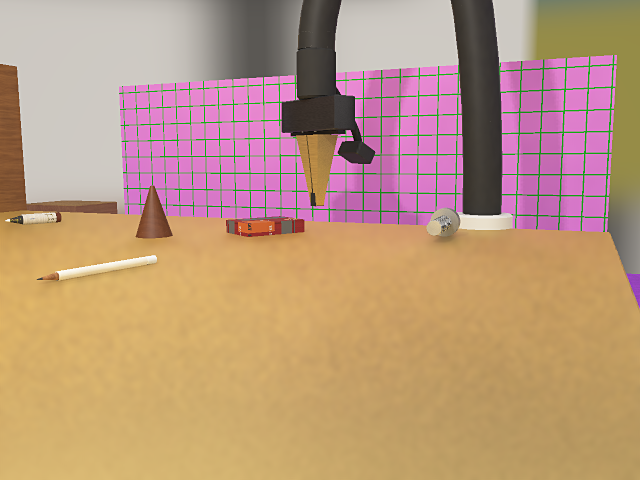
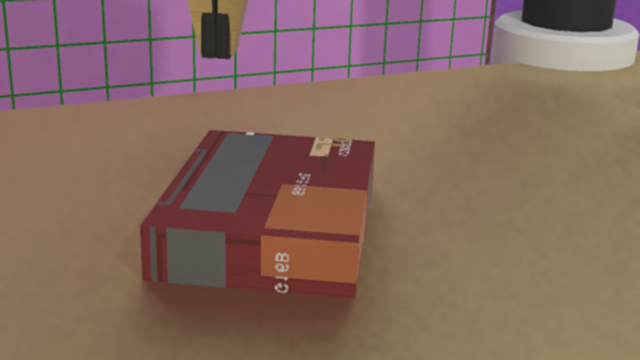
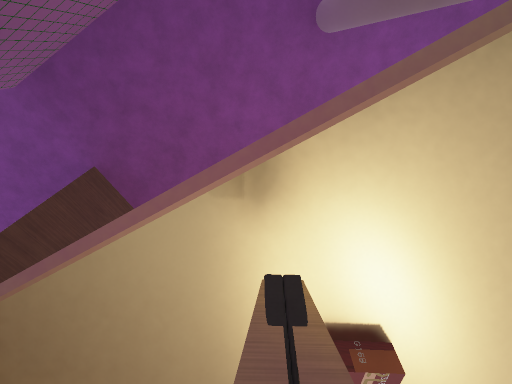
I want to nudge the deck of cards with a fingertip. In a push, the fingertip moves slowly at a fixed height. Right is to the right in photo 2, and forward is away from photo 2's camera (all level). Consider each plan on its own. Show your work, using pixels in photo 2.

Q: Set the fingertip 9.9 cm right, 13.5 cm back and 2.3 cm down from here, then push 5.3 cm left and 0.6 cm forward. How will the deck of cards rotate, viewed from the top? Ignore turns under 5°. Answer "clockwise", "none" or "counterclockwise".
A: Center of mass: [272, 202]
Path: [467, 222] to [311, 211]
The line of the push goes through the center of mass.
That leaves almost no lever to turn it.
Answer: none

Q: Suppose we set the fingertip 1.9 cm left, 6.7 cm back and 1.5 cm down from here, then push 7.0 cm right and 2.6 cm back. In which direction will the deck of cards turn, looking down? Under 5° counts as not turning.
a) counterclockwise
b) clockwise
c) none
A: Center of mass: [272, 202]
Path: [155, 128] to [327, 156]
Looking along the push, its line passes 3.9 cm left of the center of mass.
Pushing on the left turns it clockwise.
Answer: b

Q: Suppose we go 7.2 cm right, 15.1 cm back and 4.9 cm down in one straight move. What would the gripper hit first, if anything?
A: Path of the gripper's tip: [219, 54] to [387, 312]
Height above the table: 3.0 cm to -1.9 cm
After 8.3 cm, a finger hits the deck of cards at [261, 133].
Answer: The deck of cards

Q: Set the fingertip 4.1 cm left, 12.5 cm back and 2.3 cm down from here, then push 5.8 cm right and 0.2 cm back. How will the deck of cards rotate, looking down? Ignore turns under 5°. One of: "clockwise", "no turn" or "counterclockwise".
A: Center of mass: [272, 202]
Path: [62, 200] to [229, 208]
The line of the push goes through the center of mass.
That leaves almost no lever to turn it.
Answer: no turn

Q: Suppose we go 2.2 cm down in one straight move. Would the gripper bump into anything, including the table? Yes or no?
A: Path of the gripper's tip: [219, 54] to [219, 100]
Height above the table: 3.0 cm to 0.7 cm
Nothing is in the way.
Answer: No

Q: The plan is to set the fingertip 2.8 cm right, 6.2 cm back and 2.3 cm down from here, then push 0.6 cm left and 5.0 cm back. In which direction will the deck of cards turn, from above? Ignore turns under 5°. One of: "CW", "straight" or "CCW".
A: Center of mass: [272, 202]
Path: [270, 146] to [245, 191]
Looking along the push, its line passes 1.2 cm right of the center of mass.
Pushing on the right turns it counterclockwise.
Answer: CCW

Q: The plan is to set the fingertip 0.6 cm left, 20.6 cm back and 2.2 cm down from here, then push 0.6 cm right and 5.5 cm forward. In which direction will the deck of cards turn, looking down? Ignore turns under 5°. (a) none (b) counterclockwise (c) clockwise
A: Center of mass: [272, 202]
Path: [116, 320] to [171, 232]
Looking along the push, its line passes 2.9 cm left of the center of mass.
Pushing on the left turns it clockwise.
Answer: c
